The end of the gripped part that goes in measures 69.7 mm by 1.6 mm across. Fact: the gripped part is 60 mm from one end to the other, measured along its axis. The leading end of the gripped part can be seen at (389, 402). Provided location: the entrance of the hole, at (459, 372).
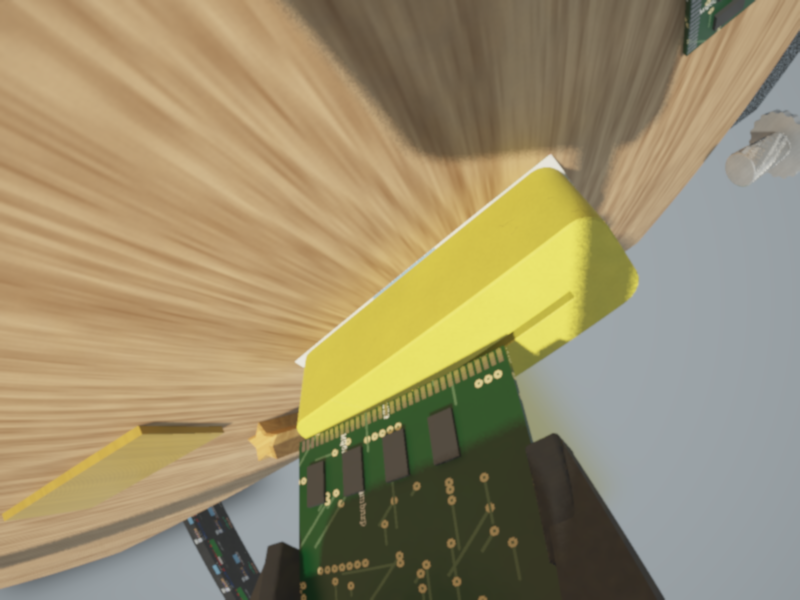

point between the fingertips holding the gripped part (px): (396, 513)
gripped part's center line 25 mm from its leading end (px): (398, 491)
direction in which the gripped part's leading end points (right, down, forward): [-0.10, -0.73, 0.67]
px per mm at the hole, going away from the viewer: 2.6
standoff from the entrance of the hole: 2.6 mm
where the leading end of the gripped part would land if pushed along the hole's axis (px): (389, 395)
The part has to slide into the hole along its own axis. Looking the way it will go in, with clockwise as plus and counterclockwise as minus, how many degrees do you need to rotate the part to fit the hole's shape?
-5°
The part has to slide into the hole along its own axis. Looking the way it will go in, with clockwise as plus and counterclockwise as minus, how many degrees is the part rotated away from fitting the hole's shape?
+5°
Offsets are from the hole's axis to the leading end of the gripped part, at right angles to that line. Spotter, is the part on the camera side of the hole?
No
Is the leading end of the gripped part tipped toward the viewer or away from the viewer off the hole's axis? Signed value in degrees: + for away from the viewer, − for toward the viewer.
-9
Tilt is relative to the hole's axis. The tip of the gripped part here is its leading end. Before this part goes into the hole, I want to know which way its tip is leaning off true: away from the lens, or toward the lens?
Toward the lens
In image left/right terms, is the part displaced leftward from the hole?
Yes
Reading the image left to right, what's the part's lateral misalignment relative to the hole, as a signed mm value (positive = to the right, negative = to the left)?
-19.0 mm
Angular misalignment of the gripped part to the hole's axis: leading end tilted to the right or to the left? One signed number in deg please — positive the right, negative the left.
-1
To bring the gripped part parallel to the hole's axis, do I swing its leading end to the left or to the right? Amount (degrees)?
1° right
